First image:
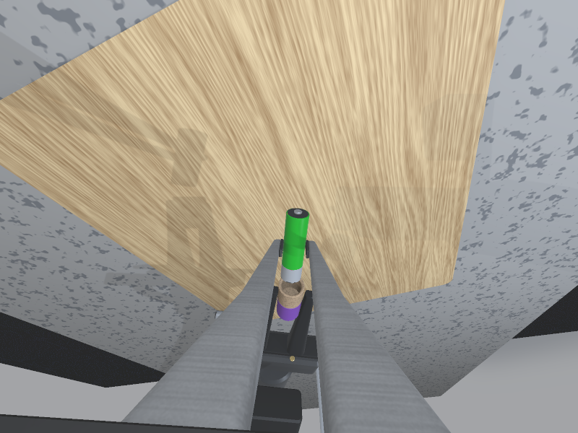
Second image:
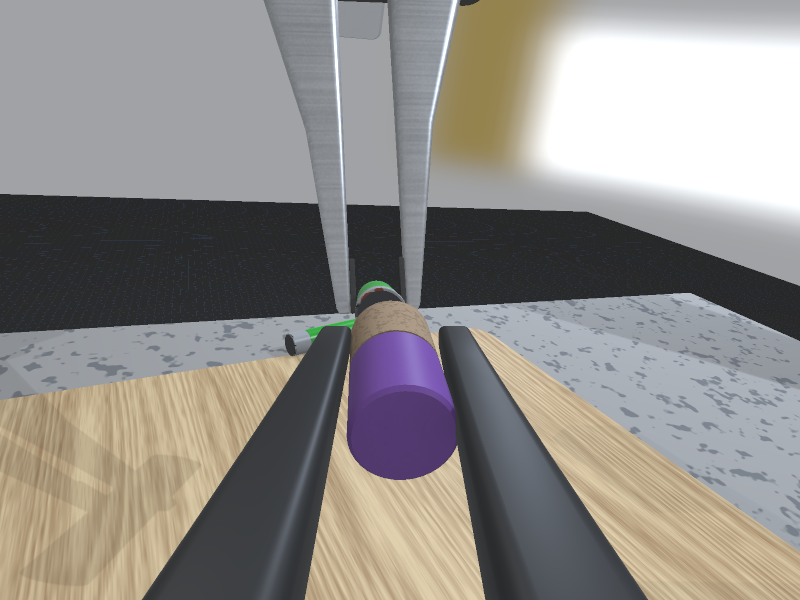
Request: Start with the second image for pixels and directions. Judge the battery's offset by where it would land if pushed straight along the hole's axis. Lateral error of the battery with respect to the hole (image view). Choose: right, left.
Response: Left
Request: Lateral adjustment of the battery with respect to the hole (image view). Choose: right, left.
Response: Right
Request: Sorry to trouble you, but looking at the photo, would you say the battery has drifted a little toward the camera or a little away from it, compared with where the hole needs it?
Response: toward
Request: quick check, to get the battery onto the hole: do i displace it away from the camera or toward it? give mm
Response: away from the camera, 0.9 mm
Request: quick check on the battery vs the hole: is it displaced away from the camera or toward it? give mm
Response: toward the camera, 0.9 mm
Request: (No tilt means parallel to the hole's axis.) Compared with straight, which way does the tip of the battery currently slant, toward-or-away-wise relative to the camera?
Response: Toward the camera
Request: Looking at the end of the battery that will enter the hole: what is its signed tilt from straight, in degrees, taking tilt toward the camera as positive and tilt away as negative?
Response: 16°
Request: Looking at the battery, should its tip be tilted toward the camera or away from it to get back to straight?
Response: away
